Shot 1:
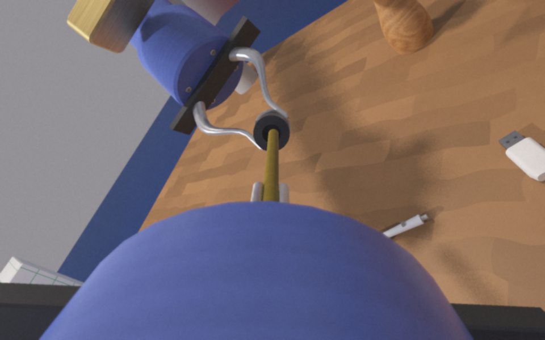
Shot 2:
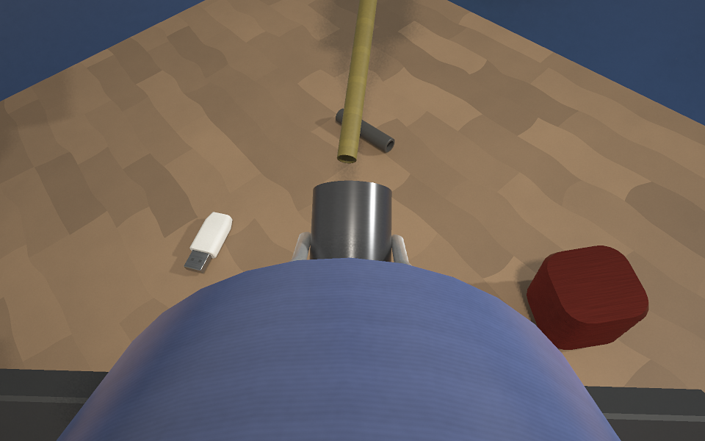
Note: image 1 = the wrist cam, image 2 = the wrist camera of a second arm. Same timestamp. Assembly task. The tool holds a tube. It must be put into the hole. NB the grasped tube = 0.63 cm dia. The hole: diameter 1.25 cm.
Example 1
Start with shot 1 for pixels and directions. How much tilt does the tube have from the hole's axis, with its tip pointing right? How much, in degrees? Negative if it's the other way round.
0

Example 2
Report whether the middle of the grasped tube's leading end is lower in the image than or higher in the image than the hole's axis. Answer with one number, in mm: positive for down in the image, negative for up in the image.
-1.5

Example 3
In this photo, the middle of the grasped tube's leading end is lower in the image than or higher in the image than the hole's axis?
Higher

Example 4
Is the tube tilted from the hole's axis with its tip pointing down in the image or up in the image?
Up

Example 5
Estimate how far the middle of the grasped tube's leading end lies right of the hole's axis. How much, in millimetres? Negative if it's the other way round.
+1.6

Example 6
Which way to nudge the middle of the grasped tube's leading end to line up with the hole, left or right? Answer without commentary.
Left
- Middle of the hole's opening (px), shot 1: (271, 133)
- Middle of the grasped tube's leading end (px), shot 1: (273, 133)
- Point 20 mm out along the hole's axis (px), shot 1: (270, 138)
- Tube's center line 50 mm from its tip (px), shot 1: (272, 160)
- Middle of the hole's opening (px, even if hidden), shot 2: (352, 192)
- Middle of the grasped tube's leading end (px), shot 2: (346, 159)
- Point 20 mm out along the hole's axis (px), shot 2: (354, 131)
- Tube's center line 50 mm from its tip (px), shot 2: (364, 28)
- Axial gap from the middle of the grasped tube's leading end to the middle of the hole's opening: 10.8 mm
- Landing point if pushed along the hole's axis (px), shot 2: (345, 192)
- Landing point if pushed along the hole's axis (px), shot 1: (273, 131)
